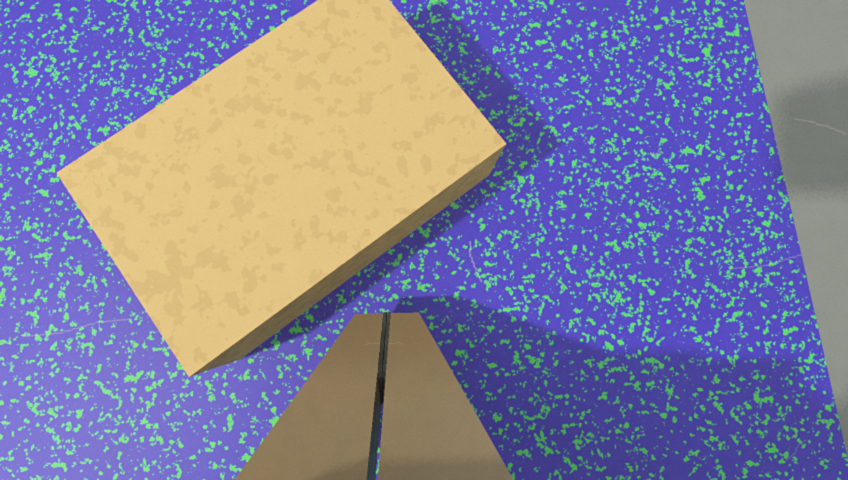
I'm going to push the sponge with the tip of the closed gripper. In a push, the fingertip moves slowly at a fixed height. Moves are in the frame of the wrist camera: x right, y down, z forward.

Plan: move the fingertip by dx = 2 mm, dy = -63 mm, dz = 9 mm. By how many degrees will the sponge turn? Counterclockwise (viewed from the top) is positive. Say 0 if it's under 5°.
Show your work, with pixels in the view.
The push goes from (388, 324) to (397, 114).
In the view, it goes mostly up.
The center of mass is at (298, 174). Projected to the push's height, it's at (302, 177).
The push's line passes right of the center of mass.
Pushing up, right of the center of mass, turns it counterclockwise.
Answer: 32
